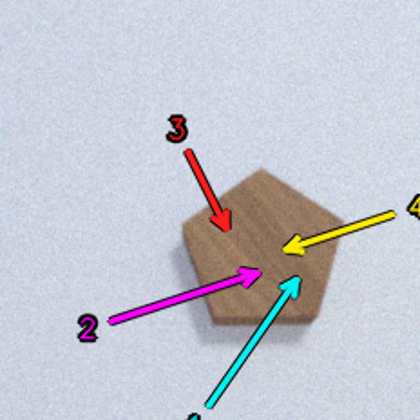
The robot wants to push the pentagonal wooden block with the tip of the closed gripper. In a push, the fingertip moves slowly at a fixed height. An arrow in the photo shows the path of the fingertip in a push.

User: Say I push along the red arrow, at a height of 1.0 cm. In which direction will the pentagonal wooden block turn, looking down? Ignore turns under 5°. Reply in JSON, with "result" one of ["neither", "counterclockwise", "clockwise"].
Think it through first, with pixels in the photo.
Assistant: The push goes from [187, 151] to [226, 228].
In the photo, it goes mostly down.
The center of mass is at [261, 254].
The push's line passes left of the center of mass.
Pushing down, left of the center of mass, turns it counterclockwise.
Answer: {"result": "counterclockwise"}
